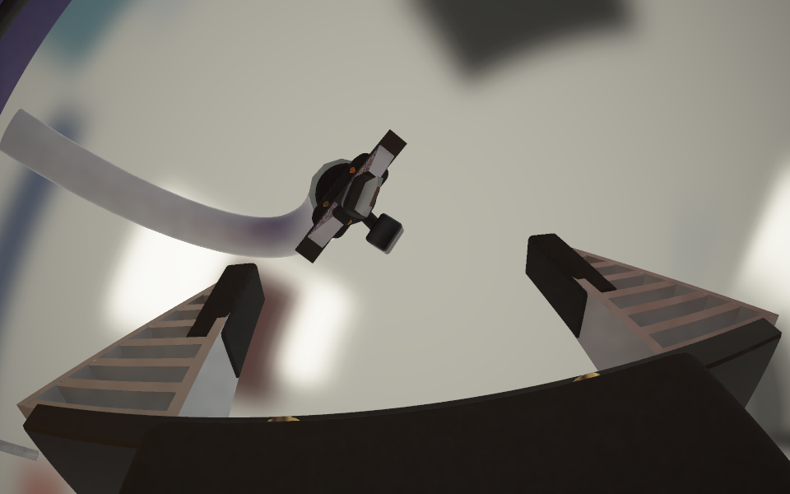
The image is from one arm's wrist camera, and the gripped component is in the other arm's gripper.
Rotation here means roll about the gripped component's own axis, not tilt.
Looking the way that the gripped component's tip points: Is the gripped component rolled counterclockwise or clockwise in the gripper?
clockwise
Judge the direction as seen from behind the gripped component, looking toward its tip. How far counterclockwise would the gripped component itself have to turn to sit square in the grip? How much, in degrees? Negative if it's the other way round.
16
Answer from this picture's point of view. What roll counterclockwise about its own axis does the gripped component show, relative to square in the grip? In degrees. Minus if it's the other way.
16
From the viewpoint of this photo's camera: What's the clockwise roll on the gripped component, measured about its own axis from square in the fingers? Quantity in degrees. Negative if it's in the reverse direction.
-16
